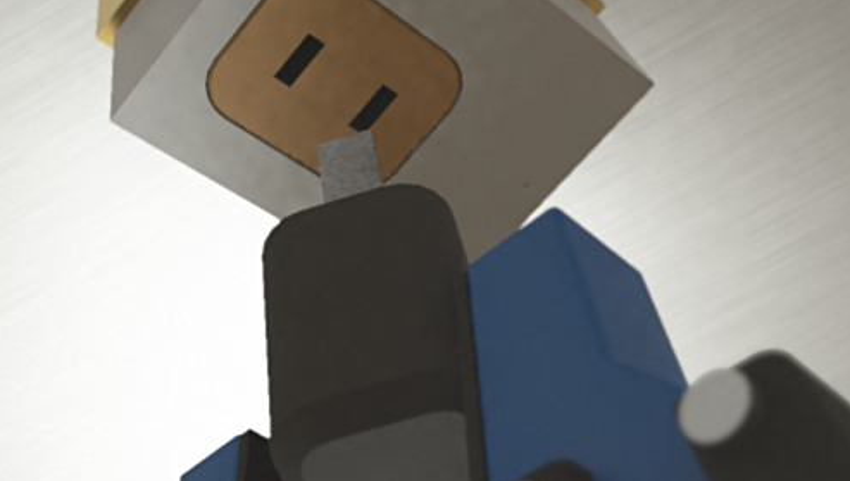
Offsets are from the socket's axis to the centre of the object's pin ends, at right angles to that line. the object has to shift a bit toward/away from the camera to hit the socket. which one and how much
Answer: toward, 0.7 mm
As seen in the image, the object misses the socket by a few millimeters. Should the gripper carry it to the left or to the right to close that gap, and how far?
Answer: To the right, 0.8 mm
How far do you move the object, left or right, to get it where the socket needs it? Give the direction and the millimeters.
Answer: 0.8 mm right
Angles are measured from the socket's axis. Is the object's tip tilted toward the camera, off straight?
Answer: Yes.
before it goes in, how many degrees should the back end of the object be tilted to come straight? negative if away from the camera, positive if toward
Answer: +4.1°
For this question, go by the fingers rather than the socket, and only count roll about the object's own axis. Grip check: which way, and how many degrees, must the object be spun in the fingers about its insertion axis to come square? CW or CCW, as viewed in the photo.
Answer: CCW 30.8°
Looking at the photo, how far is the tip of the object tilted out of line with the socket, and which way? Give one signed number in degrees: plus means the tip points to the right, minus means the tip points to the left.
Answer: 4.8°
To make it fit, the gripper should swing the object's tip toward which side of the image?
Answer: Left
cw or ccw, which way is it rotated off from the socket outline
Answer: cw
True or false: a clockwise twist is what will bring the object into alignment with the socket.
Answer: False
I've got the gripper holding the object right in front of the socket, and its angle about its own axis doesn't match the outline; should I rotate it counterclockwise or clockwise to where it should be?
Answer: Rotate it 33.7° counterclockwise.
